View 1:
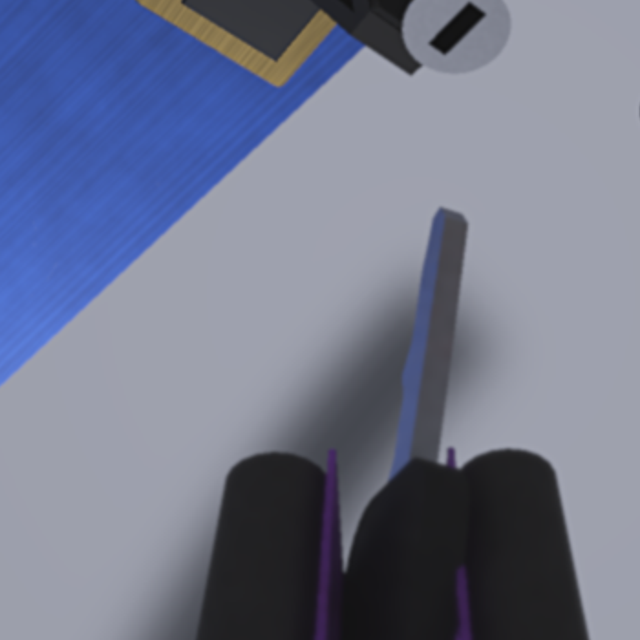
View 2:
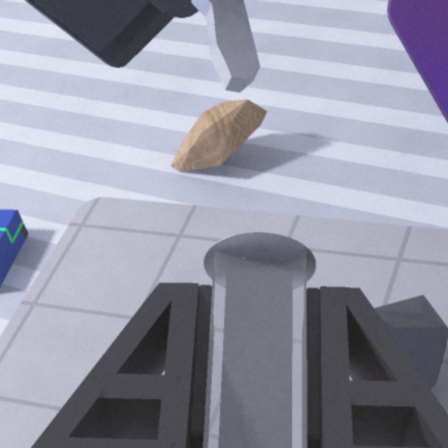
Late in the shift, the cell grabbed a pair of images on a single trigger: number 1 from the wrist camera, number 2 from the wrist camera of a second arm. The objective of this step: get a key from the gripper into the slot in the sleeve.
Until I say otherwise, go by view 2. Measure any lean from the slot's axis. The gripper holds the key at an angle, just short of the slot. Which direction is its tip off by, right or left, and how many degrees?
Right, 10.8 degrees
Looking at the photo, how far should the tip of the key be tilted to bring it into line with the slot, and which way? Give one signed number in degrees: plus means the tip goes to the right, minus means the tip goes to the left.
-10.8°
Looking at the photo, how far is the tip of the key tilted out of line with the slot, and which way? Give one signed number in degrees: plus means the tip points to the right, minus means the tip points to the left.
10.8°
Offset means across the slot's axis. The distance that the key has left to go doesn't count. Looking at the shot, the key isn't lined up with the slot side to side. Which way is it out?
Left
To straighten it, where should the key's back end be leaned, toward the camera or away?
It should be leaned toward the camera.
